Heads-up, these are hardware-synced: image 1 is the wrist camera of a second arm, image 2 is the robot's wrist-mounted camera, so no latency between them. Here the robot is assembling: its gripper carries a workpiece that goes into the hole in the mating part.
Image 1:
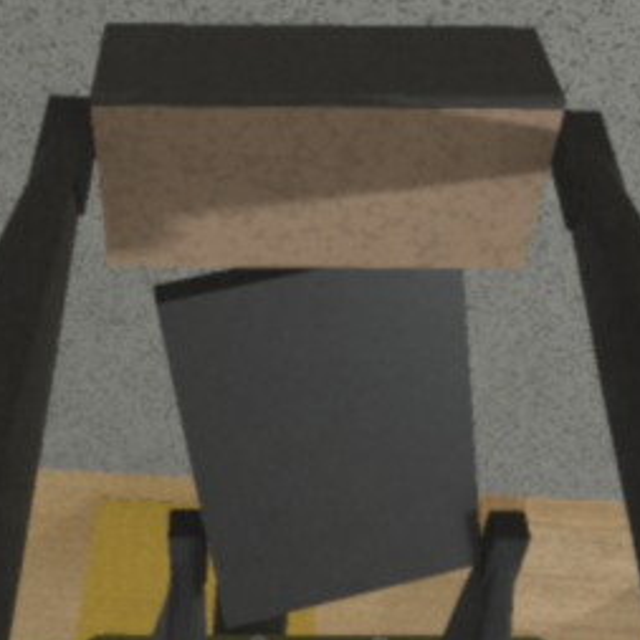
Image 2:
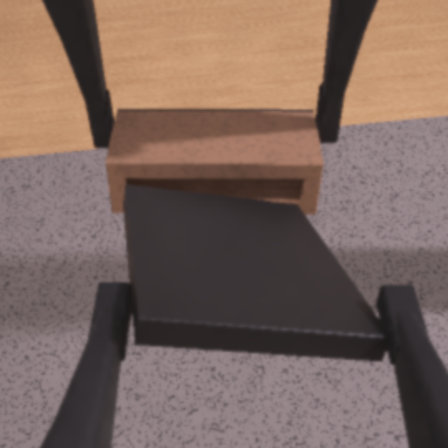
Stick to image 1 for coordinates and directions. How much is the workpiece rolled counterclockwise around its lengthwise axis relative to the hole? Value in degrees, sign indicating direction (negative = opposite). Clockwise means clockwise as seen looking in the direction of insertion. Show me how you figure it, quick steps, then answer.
Across its leading end, its midline runs from (153, 294) to (454, 228)
Matched to the hole, that would run from (153, 278) to (462, 242)
So it's rolled about 11° clockwise
Answer: -11
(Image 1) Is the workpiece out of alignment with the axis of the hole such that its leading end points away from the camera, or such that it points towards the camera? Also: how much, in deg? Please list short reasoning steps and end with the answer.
Leading end at (306, 260)
50 mm back along its center line: (335, 468)
If it were straight, that would be at (295, 424)
The difference has a component of 46.5 px towards the camera
At about 4.03 px/mm, that's 46.5 / 4.03 = 11.5 mm
Its back end leans asin(11.5 / 50) = 13° that way, so its leading end points away from the camera
Answer: away, 13 degrees
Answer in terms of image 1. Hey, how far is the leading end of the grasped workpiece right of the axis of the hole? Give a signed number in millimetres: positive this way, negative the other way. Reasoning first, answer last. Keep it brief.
Leading end at (306, 260), hole at (312, 227)
Gap along the axis ≈ 8.3 mm
Pushed straight in, it lands at (308, 228)
Its miss has a component of 3.6 px left
Scale that way ≈ 5.58 px/mm
Offset = 3.6 / 5.58 = 0.6 mm
Answer: -0.6
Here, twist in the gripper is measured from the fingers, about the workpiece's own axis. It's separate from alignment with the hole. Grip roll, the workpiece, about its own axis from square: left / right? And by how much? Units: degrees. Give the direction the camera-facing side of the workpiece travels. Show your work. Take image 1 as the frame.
Across its leading end, its midline runs from (153, 294) to (454, 228)
Square in the fingers, that would run from (153, 280) to (462, 240)
So it's rolled about 10° right
Answer: right, 10 degrees
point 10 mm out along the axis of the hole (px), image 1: (309, 267)
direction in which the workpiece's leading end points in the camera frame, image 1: [-0.15, -0.90, -0.41]
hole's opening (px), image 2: (213, 190)
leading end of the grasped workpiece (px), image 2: (211, 204)
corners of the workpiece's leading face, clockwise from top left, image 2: (125, 184), (297, 203), (292, 223), (122, 204)
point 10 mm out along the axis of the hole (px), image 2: (213, 207)
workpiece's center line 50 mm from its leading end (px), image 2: (239, 273)
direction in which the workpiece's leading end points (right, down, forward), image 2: [-0.12, -0.52, 0.85]
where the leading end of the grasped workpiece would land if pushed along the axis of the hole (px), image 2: (211, 189)
